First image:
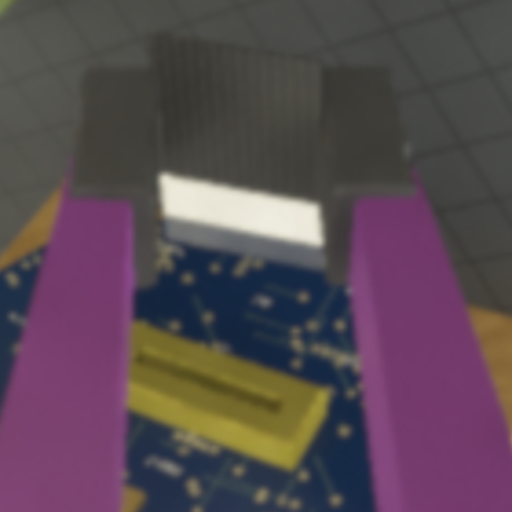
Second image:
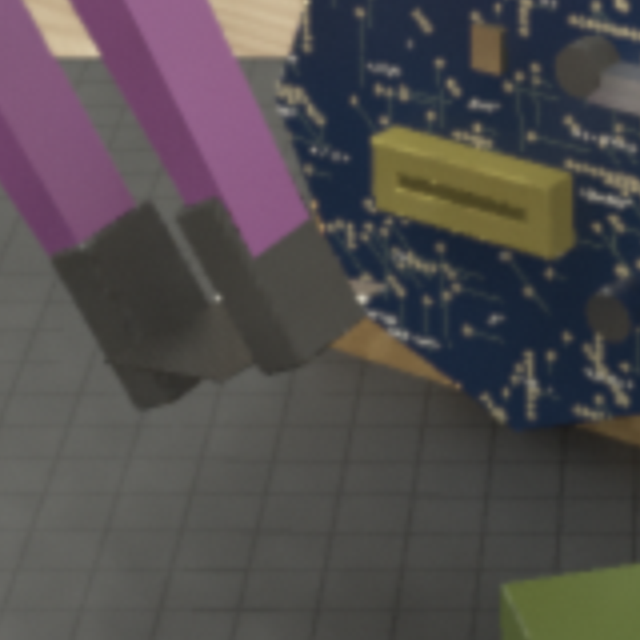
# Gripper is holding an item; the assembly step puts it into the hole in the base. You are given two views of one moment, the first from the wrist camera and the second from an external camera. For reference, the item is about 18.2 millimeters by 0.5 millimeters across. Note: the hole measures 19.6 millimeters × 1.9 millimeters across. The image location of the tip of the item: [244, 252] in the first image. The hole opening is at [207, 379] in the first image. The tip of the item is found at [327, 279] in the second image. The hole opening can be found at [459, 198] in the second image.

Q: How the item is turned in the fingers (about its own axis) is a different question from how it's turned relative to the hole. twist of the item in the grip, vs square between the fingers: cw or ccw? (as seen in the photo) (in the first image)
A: cw

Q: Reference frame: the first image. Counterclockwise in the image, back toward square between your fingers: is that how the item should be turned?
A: Yes

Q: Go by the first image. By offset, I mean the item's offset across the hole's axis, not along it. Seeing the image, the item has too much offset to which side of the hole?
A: The right

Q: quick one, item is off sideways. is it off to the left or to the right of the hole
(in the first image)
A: to the right

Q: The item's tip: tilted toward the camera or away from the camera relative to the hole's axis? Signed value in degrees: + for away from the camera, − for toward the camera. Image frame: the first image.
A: 0

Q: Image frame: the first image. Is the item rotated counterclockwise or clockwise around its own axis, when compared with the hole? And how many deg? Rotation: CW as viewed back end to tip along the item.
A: Counterclockwise, 9°

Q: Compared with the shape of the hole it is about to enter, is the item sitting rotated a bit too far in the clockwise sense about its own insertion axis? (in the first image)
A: No
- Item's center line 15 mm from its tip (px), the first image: [239, 155]
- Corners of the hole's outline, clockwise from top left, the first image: [140, 348], [283, 400], [276, 411], [132, 358]
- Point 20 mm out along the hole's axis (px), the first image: [197, 270]
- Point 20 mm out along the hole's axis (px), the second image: [358, 255]
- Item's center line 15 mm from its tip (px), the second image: [246, 324]
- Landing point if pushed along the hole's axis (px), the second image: [434, 219]
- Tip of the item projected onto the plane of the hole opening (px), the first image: [250, 368]
